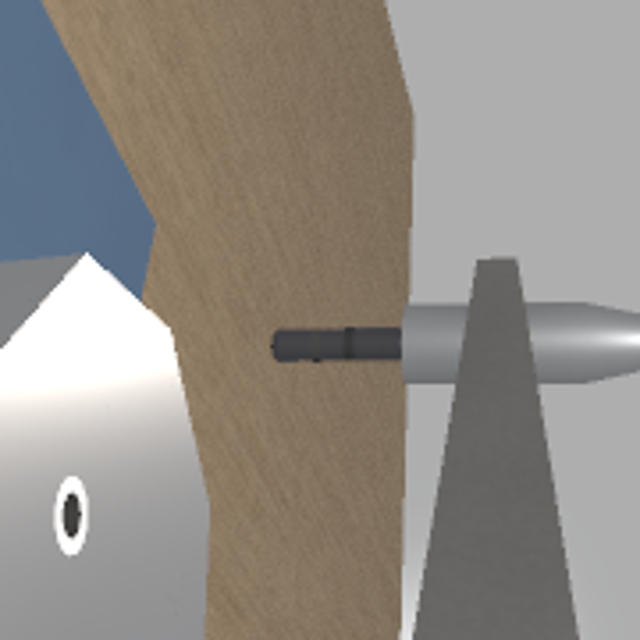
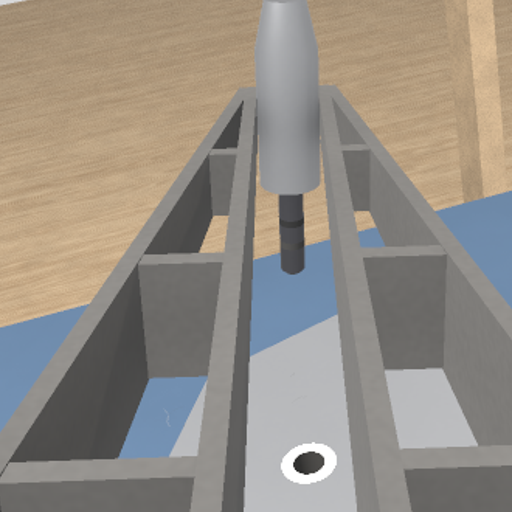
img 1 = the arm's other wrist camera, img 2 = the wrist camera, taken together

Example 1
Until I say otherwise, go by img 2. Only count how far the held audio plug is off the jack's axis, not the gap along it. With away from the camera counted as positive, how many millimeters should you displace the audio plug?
-21.6 mm
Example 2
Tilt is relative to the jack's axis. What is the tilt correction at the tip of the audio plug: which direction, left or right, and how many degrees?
Right, 7°
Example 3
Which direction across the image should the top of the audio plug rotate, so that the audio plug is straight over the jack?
Left
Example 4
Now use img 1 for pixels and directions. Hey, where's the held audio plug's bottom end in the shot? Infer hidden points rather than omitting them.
[273, 345]
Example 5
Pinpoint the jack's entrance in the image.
[71, 515]
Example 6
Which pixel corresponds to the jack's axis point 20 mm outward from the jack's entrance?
[283, 497]
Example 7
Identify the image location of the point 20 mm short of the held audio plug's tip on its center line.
[461, 343]
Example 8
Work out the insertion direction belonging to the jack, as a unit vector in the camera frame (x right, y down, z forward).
[-0.99, 0.11, 0.08]
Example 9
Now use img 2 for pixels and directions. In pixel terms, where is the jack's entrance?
[309, 463]
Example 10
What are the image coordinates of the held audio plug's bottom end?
[293, 270]
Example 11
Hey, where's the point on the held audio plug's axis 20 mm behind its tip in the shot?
[289, 141]
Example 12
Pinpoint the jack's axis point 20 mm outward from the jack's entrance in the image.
[285, 331]
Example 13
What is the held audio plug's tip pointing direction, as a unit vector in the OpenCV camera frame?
[0.03, 0.94, 0.34]
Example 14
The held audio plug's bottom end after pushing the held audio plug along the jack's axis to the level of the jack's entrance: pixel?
[308, 359]
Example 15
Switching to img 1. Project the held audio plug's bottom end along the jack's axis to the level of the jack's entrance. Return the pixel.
[131, 358]
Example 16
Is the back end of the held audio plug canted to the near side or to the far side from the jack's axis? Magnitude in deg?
5° to the far side
